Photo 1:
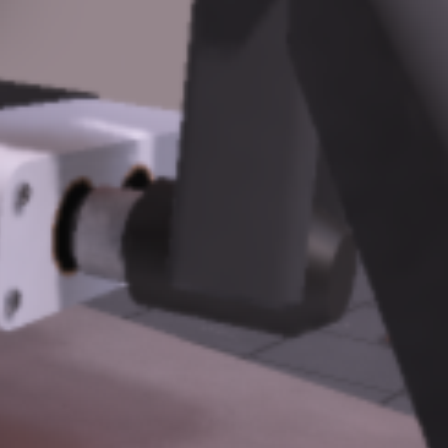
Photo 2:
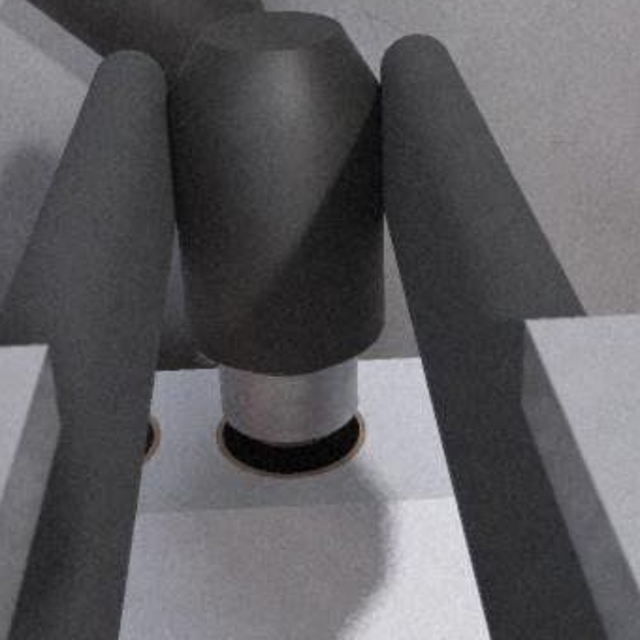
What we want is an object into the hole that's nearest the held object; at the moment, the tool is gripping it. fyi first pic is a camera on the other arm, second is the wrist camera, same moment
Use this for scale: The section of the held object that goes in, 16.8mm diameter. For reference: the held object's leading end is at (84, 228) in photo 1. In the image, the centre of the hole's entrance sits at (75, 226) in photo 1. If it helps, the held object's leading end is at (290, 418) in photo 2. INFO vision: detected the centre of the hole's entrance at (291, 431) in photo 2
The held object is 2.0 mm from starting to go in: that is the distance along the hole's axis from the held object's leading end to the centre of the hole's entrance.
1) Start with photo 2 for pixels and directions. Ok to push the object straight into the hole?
Yes. It's lined up and straight, so slide it straight in.

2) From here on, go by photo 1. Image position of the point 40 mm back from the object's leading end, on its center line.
(289, 267)

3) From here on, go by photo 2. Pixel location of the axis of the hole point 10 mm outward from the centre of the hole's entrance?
(287, 362)

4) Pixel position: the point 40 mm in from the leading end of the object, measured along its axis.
(274, 113)

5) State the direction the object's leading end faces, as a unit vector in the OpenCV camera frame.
[0.05, 0.91, 0.40]

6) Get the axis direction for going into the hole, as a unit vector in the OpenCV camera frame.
[0.05, 0.91, 0.40]

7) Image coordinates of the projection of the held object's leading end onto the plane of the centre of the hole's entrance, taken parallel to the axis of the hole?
(291, 431)

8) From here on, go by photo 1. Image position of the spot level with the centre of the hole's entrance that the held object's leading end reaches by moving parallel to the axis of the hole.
(75, 226)

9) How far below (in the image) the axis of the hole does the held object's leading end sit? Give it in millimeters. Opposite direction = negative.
0.0
